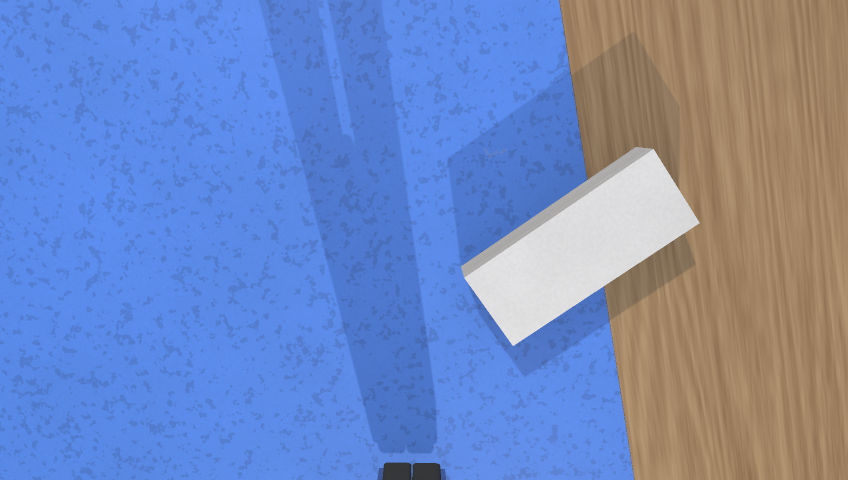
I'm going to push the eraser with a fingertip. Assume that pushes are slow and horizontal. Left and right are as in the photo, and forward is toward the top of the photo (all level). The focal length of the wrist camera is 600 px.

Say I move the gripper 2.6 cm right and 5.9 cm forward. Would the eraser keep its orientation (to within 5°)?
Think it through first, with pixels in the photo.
The push goes from (411, 477) to (516, 260).
In the photo, it goes mostly up.
The center of mass is at (574, 245).
The push's line passes left of the center of mass.
Pushing up, left of the center of mass, turns it clockwise.
Answer: No

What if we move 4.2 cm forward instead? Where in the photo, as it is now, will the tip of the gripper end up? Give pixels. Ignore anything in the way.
(411, 326)

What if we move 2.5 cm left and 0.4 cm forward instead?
(315, 465)
